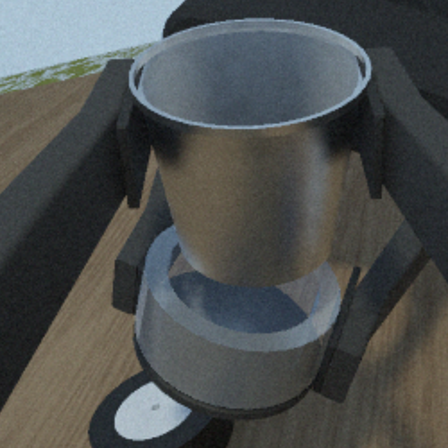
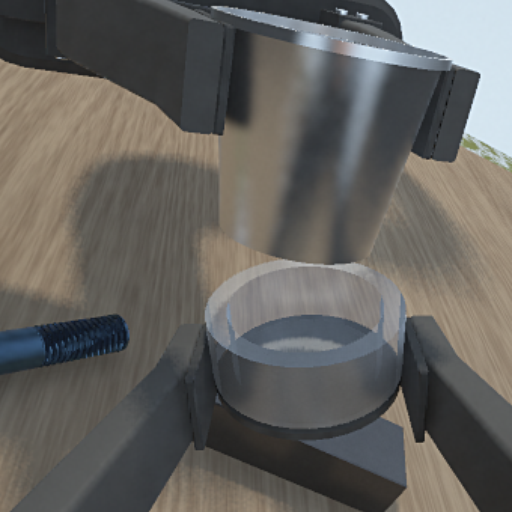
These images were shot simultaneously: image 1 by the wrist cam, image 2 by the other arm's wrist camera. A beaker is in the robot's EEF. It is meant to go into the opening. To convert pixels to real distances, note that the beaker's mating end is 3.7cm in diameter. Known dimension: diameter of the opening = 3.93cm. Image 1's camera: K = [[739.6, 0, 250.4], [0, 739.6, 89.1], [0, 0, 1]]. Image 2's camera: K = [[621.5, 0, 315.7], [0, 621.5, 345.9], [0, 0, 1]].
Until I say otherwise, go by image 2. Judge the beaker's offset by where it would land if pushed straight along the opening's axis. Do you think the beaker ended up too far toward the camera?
No

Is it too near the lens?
No

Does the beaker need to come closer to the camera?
Yes.

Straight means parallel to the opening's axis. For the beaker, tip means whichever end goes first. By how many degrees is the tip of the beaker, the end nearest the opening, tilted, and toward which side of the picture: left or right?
13° to the left

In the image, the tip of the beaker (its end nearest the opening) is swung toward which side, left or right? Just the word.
left

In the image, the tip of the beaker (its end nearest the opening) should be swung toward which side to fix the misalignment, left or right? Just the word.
right

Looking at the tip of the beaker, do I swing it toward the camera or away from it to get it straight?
Away

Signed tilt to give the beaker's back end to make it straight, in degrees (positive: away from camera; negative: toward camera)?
-7°

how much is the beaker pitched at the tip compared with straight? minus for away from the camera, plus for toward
+7°

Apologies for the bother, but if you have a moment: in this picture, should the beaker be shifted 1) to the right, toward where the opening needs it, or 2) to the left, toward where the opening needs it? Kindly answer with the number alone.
1

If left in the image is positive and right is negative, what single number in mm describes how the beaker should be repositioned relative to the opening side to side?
-1 mm
